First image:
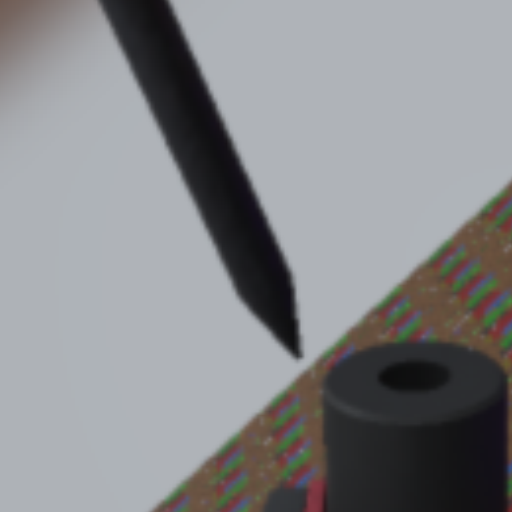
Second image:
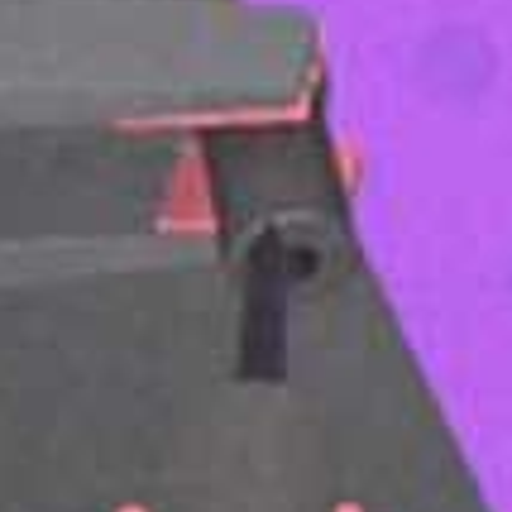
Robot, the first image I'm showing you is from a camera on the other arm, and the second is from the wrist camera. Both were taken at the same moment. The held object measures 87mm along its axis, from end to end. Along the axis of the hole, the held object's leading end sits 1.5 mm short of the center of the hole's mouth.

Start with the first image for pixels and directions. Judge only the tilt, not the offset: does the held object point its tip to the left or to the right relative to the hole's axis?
Right
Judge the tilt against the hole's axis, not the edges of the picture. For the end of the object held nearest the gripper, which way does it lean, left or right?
left
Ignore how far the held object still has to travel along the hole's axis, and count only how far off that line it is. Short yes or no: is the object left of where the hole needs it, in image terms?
Yes
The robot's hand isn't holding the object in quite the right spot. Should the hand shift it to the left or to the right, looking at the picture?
It should shift it to the right.
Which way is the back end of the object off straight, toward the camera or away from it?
Toward the camera, by 4.2°.
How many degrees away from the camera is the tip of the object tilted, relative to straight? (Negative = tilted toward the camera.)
4.2°
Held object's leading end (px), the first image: [298, 357]
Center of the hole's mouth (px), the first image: [414, 376]
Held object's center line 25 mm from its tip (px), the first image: [147, 29]
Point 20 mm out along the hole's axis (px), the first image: [407, 99]
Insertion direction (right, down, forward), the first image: [0.00, 0.93, 0.37]
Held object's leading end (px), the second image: [271, 222]
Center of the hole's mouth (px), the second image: [293, 265]
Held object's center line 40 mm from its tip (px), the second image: [251, 509]
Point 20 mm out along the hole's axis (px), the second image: [330, 433]
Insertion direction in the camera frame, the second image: [-0.17, -0.73, 0.66]
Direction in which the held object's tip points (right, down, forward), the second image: [0.01, -0.53, 0.85]
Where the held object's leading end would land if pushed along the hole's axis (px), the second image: [268, 210]
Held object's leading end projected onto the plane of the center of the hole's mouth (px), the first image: [299, 377]
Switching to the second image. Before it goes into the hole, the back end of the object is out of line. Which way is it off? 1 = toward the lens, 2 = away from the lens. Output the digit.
1
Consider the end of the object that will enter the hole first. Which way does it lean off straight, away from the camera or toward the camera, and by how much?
Away from the camera, 17.4°
